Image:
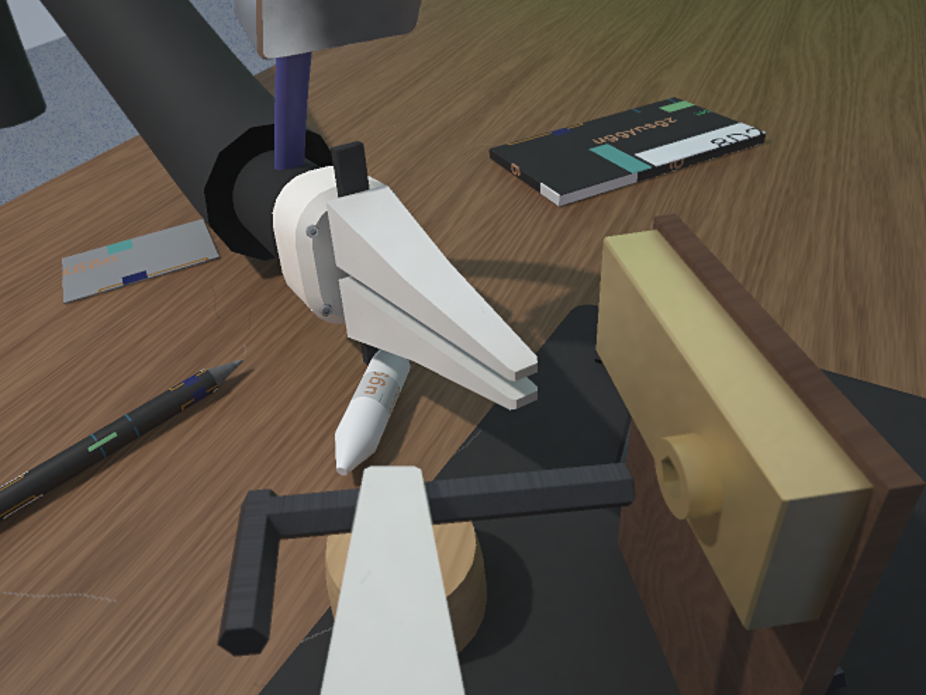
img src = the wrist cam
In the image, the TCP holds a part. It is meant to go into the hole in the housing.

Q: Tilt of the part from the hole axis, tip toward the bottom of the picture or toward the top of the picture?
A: down
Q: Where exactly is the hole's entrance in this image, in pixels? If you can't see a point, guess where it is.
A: [670, 478]
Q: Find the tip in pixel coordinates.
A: [629, 484]
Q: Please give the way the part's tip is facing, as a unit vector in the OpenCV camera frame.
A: [1.00, -0.10, 0.00]
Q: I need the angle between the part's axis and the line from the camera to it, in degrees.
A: 73
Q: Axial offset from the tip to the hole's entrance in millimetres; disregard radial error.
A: 7.2 mm
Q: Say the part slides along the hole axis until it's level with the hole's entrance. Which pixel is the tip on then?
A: [670, 477]
